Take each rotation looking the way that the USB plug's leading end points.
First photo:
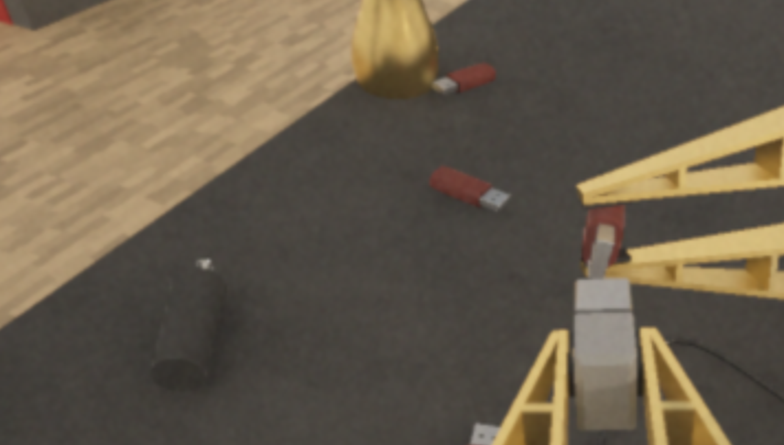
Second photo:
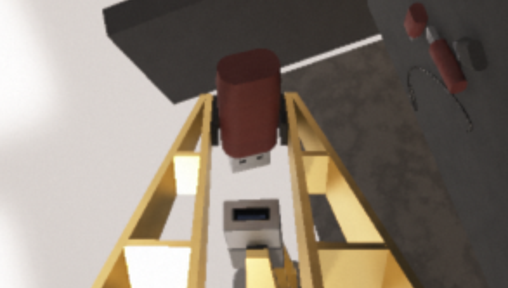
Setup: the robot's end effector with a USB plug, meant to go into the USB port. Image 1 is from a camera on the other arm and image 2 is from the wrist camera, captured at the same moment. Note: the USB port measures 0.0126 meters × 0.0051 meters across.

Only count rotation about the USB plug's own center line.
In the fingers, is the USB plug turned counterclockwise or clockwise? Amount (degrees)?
15 degrees counterclockwise

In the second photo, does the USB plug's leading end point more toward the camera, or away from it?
away

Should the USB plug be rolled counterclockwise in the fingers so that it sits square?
no
